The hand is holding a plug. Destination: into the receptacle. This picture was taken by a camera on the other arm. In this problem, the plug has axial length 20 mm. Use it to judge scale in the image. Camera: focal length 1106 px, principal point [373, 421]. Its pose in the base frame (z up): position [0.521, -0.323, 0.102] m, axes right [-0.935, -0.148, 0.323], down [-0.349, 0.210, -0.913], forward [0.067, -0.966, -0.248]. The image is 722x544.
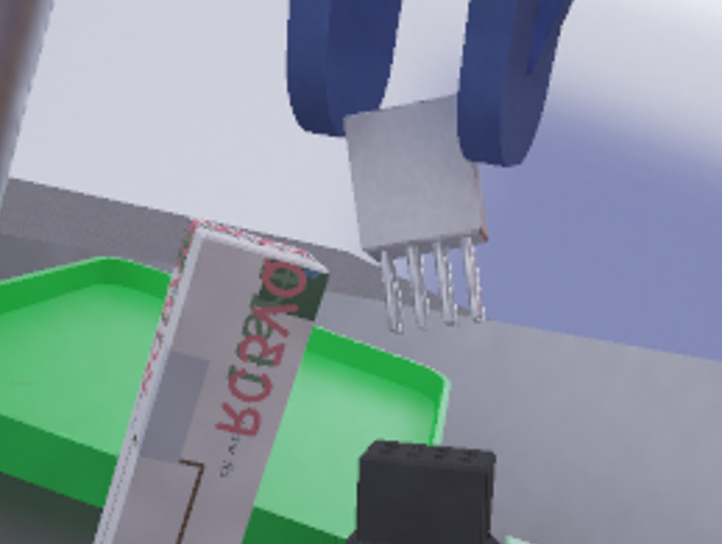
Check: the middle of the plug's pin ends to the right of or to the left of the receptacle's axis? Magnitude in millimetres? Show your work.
Tip at [437, 326], receptacle at [428, 452]
Gap along the axis ≈ 12.1 mm
Pushed straight in, it lands at [428, 452]
Its miss has a component of 0.2 px left
Scale that way ≈ 10.51 px/mm
Offset = 0.2 / 10.51 = 0.0 mm
=> 0.0 mm
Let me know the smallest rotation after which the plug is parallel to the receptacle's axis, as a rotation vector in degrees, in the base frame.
[-13, -13, 4]
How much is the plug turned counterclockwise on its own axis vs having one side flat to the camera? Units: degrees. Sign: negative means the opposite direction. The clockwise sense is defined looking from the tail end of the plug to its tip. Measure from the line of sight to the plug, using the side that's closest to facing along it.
-8
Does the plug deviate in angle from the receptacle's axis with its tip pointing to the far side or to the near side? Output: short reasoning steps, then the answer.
If it were straight, the plug would be seen about 82° from end-on
It's seen about 97° from end-on
Its tail end leans 97 - 82 = 15° to the far side, so its tip points to the near side
=> Near side
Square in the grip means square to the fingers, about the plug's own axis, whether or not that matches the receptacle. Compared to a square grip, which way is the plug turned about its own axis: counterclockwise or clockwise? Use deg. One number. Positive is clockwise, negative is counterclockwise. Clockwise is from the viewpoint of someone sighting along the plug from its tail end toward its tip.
-7
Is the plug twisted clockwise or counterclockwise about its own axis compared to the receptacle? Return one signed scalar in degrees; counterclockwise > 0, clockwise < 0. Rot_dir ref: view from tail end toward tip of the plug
0
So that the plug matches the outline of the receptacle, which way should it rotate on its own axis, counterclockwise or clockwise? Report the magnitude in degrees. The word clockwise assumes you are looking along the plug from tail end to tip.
0 degrees
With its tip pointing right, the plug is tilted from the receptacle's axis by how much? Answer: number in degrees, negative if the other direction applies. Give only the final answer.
12
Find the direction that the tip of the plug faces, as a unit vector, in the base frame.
[-0.47, 0.24, -0.85]
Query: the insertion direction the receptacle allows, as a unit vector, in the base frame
[-0.27, 0.00, -0.96]
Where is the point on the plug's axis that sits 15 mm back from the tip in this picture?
[415, 168]
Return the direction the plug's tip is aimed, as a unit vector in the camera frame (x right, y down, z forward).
[0.13, 0.99, -0.05]
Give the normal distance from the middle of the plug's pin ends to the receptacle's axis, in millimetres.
0.1
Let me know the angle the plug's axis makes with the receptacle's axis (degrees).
19
